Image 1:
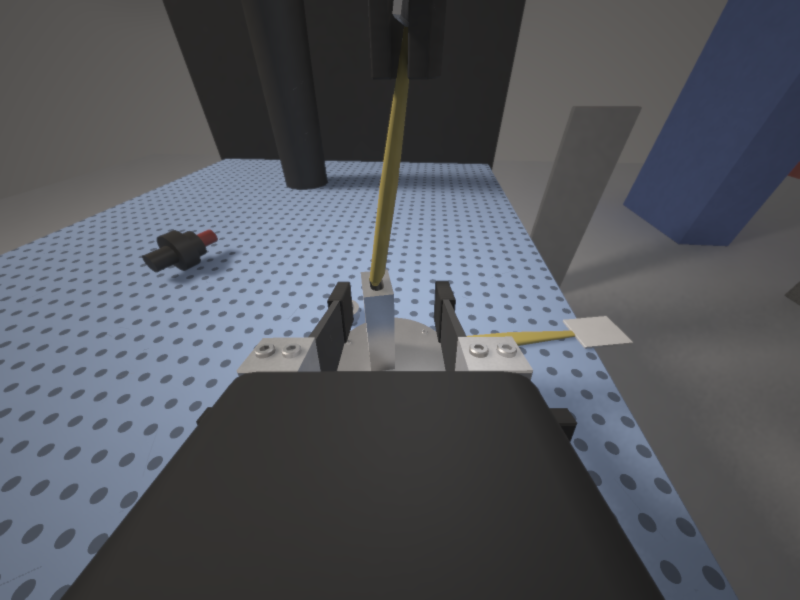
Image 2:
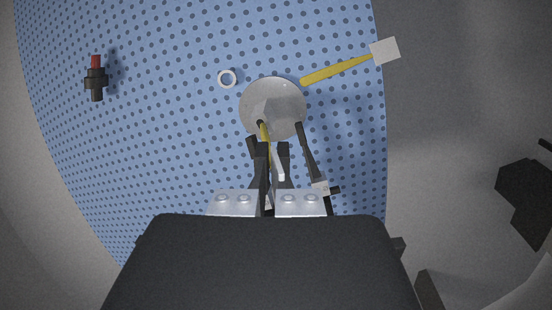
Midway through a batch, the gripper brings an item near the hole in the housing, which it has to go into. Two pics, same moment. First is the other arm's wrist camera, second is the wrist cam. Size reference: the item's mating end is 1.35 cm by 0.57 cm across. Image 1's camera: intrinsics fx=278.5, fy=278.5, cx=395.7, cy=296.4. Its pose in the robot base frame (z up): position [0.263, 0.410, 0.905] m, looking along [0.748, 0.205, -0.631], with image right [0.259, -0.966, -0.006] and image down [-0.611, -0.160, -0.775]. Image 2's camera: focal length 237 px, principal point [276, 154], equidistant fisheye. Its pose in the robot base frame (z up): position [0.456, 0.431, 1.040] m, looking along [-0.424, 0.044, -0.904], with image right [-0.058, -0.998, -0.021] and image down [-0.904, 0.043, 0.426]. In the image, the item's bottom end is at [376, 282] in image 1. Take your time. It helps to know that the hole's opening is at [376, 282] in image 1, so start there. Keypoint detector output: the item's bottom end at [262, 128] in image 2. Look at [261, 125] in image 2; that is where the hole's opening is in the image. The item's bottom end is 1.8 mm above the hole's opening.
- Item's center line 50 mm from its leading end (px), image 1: [388, 190]
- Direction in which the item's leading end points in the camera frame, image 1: [-0.15, 0.79, 0.59]
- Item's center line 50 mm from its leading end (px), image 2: [266, 142]
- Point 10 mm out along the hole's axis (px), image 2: [261, 129]
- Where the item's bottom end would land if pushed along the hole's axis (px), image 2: [262, 127]
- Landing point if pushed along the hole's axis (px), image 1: [376, 284]
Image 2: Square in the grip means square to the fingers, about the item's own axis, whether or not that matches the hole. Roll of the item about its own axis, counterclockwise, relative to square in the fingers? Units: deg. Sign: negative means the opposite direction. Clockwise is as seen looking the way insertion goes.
0.3
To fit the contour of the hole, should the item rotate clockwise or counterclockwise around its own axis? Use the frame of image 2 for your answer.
Counterclockwise
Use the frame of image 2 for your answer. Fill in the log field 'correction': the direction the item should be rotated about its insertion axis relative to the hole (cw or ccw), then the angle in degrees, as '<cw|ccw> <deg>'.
ccw 26.9
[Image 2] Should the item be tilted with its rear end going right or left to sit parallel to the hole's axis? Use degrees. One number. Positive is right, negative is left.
-6.3
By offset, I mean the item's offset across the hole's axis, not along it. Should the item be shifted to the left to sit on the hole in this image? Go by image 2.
Yes
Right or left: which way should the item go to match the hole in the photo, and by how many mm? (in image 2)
Left, 1.4 mm
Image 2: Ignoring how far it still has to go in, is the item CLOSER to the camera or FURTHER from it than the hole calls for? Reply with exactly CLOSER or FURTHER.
FURTHER
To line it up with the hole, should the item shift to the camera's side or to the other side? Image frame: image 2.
the camera's side
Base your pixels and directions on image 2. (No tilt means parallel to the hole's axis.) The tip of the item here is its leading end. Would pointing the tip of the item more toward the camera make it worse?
No
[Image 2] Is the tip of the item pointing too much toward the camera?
No
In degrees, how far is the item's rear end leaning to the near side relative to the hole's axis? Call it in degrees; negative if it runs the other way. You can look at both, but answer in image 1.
-1.4
